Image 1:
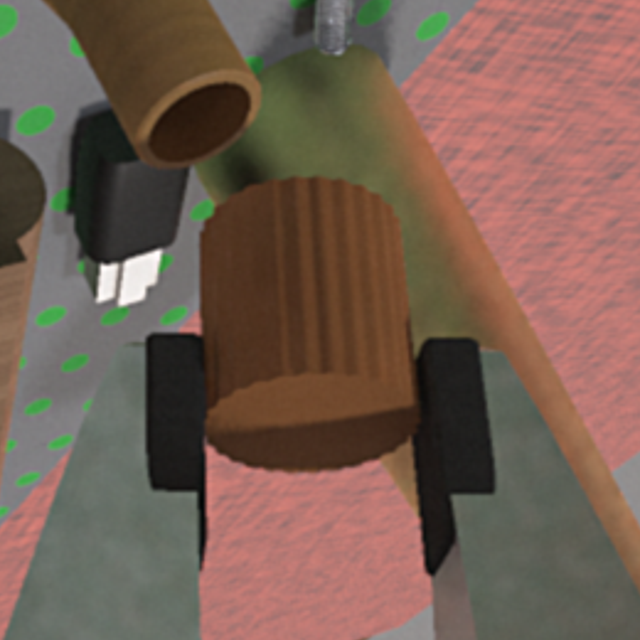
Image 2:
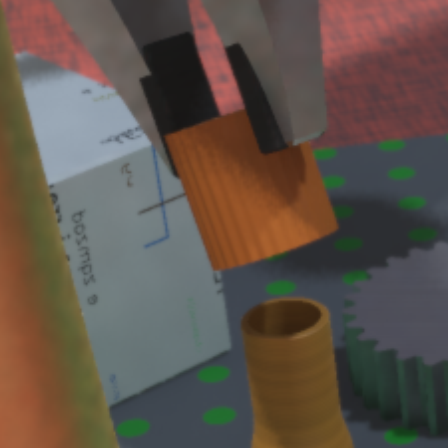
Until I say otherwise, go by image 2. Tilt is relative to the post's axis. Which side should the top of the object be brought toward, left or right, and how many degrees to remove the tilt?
Right, 12°
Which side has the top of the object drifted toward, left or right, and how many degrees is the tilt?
Left, 12°
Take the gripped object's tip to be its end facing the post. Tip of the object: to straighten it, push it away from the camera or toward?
Away
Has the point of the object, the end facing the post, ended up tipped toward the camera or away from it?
Toward the camera
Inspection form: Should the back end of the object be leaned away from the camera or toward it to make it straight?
The back end should be leaned 22° toward the camera.
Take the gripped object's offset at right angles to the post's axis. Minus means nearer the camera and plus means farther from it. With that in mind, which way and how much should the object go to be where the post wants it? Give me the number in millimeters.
+5.3 mm
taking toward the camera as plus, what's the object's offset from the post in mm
+5.3 mm
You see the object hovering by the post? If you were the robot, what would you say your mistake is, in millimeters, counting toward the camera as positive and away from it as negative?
+5.3 mm
